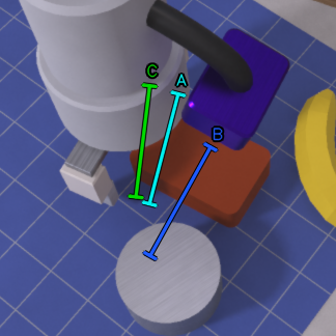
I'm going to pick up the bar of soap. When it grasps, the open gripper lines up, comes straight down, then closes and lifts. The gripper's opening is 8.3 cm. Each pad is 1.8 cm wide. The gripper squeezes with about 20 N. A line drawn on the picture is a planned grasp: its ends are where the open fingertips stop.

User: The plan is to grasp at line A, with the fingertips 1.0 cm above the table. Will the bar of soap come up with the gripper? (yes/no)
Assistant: yes
